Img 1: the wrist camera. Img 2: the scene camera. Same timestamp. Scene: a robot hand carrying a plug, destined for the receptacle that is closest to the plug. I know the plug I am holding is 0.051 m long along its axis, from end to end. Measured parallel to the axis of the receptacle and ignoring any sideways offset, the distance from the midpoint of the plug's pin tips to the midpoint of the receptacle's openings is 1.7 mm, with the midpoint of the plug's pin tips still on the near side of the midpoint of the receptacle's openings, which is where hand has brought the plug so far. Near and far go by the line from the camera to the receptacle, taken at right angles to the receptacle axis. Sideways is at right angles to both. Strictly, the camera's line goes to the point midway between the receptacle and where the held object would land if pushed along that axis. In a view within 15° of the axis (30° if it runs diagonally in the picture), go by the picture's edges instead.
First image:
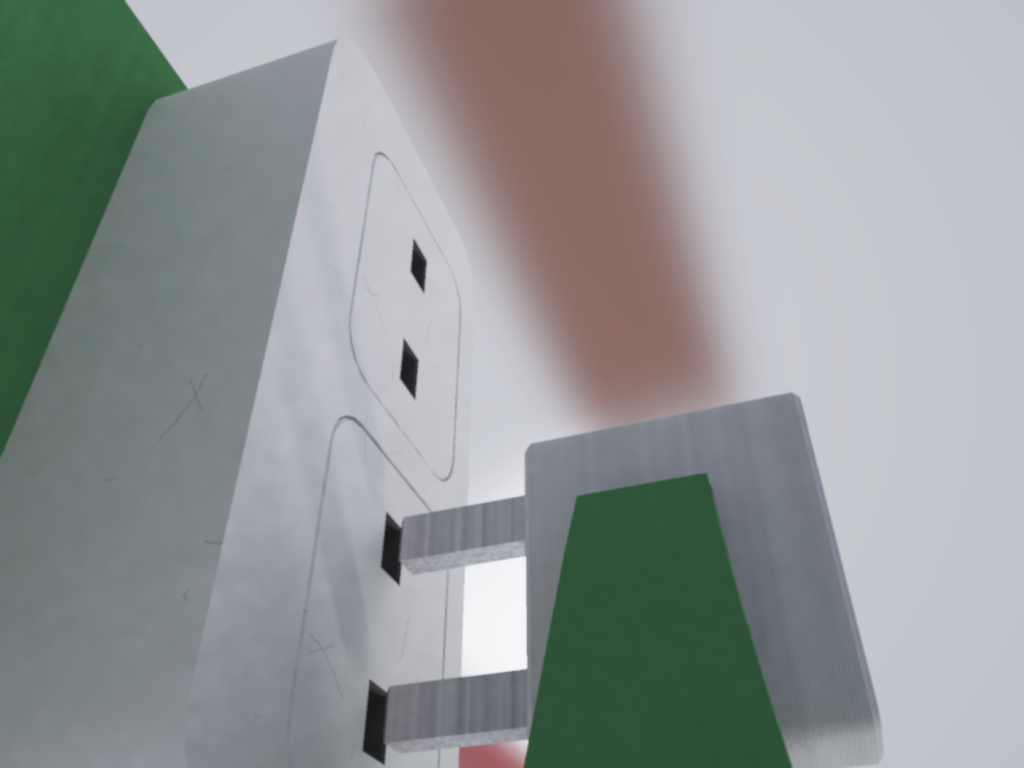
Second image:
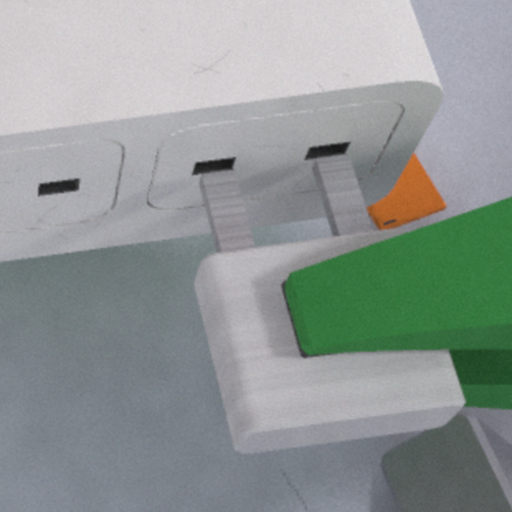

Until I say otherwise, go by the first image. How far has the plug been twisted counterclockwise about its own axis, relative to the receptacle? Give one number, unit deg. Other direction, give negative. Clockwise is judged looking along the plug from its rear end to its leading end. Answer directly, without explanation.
0.0
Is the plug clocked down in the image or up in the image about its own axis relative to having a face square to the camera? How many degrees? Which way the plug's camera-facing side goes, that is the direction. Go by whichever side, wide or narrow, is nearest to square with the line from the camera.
Up, 25.6 degrees
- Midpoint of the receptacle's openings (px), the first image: (385, 629)
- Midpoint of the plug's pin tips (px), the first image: (398, 627)
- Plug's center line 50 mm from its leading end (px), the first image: (825, 564)
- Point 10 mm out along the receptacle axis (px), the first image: (462, 618)
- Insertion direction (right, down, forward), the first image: [-0.95, 0.20, 0.26]
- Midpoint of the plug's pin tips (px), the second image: (272, 166)
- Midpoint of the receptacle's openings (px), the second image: (270, 158)
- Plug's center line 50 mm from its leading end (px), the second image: (346, 422)
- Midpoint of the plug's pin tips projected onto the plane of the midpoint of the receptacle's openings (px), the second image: (270, 158)
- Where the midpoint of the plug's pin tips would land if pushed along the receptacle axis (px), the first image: (385, 629)
